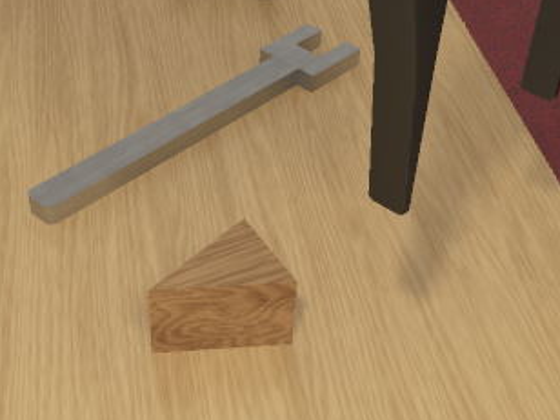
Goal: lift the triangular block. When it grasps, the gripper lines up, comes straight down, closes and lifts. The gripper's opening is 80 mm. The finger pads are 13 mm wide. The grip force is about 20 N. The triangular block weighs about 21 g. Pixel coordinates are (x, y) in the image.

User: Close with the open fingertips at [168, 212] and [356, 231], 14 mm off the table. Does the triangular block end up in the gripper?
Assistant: No.
